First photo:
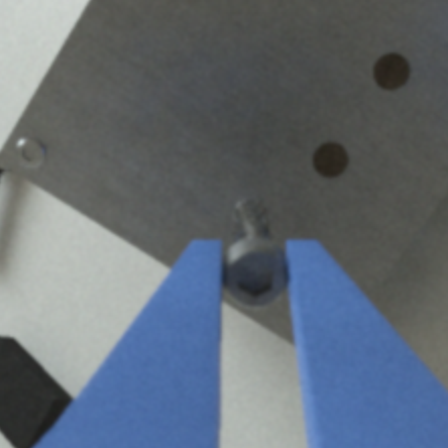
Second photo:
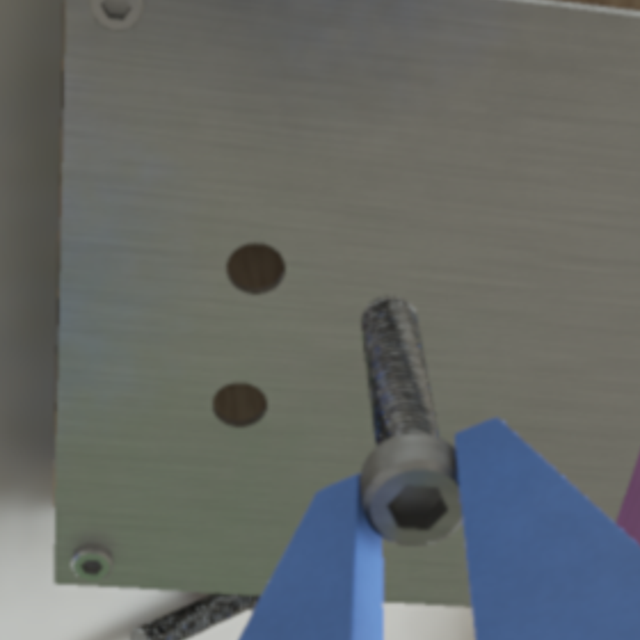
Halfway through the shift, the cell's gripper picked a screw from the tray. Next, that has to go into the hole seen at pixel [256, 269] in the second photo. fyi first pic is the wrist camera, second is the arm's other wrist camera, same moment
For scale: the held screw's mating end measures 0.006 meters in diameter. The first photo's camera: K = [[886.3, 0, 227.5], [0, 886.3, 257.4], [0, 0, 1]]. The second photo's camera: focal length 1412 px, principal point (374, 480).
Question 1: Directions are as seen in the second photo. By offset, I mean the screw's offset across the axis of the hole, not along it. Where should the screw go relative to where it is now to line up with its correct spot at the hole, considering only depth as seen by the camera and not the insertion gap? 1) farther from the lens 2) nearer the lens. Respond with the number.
1
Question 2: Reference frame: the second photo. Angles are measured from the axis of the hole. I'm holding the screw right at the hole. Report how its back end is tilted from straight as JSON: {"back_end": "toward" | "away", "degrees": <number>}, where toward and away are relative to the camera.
{"back_end": "toward", "degrees": 3}
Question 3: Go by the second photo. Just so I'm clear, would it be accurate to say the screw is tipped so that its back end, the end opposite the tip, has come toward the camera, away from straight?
Yes
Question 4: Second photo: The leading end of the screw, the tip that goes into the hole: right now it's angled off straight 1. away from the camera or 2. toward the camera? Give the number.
1
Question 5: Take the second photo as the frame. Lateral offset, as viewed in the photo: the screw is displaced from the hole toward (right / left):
Right
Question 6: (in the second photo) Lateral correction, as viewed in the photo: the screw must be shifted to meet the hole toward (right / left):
Left
